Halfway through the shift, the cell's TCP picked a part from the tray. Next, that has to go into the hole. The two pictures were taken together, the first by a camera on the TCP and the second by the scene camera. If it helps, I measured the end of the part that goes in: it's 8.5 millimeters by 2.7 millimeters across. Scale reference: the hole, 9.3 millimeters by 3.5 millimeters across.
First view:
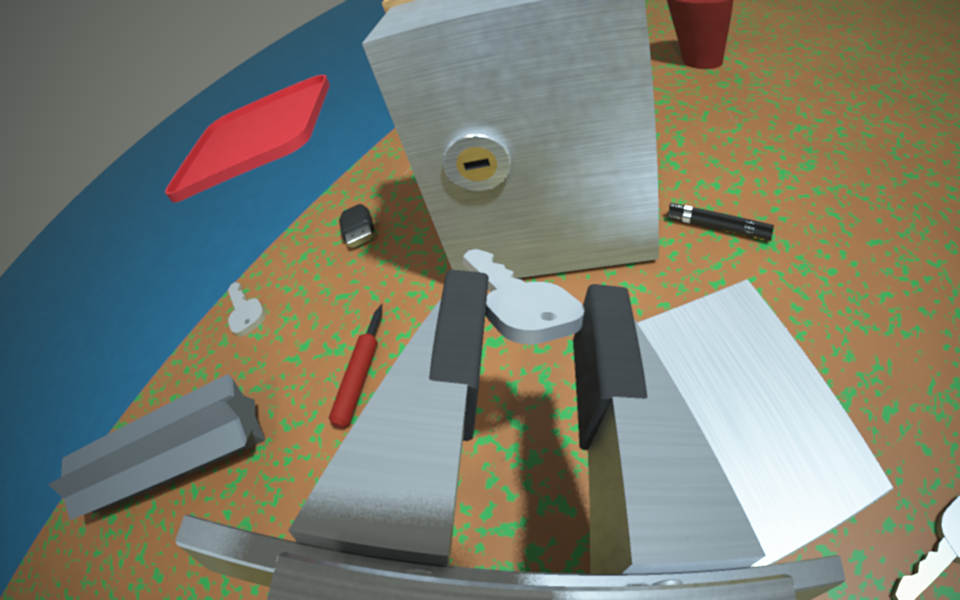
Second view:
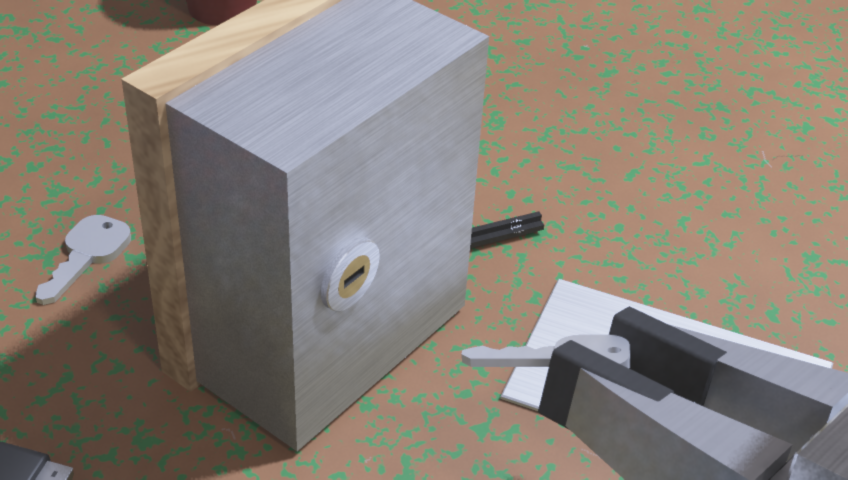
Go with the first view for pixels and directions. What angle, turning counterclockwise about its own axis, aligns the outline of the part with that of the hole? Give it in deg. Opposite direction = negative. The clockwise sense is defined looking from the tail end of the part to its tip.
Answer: 18
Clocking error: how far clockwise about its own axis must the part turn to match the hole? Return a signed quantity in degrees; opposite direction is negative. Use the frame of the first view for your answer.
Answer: -18
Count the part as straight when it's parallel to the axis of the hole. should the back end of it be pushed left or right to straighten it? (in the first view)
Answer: left
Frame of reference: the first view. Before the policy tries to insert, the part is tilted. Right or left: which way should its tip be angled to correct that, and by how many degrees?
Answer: Right, 25 degrees
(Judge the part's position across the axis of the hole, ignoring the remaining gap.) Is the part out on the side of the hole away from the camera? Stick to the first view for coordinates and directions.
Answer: Yes
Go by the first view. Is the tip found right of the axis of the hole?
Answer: yes
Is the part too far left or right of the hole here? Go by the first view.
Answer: right
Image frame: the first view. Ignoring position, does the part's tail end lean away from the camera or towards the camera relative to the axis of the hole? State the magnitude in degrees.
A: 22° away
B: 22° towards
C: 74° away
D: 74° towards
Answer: B
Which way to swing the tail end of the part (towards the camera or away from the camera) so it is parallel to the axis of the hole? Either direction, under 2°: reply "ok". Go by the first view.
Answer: away
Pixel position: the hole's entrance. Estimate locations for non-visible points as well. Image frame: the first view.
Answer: (476, 164)
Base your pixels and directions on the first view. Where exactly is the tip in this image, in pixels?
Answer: (472, 254)
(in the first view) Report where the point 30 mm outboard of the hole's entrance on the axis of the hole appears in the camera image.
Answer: (471, 216)
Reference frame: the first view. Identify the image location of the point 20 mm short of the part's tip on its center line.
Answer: (502, 281)
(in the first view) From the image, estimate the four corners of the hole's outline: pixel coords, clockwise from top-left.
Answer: (462, 162), (488, 157), (490, 166), (465, 170)
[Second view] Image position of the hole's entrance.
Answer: (354, 276)
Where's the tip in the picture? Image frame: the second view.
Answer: (462, 356)
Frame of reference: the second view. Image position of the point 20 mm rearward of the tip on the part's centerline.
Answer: (531, 356)
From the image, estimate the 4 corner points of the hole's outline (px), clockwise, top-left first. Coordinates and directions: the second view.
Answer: (344, 280), (364, 264), (364, 272), (343, 289)
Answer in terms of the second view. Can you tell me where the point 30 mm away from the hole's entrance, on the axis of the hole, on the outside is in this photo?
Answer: (432, 324)
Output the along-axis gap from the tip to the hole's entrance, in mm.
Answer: 41.4
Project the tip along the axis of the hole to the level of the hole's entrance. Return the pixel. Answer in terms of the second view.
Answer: (353, 289)
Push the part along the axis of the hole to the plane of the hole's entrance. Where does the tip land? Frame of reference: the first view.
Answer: (479, 176)
